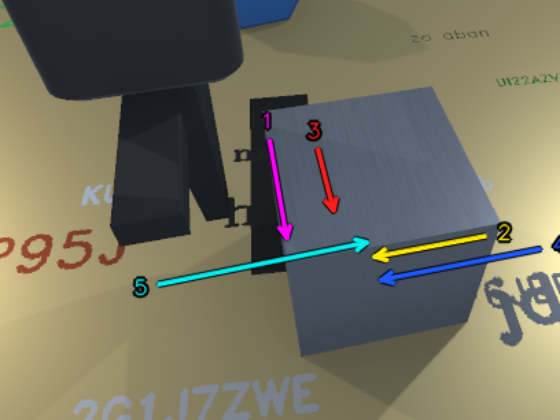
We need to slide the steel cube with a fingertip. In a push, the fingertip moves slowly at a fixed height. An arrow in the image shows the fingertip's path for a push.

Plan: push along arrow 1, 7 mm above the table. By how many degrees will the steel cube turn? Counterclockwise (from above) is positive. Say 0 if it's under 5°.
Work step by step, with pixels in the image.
The push goes from (269, 140) to (286, 237).
In the image, it goes mostly down.
The center of mass is at (367, 219). Projected to the push's height, it's at (365, 255).
The push's line passes left of the center of mass.
Pushing down, left of the center of mass, turns it counterclockwise.
Answer: 33
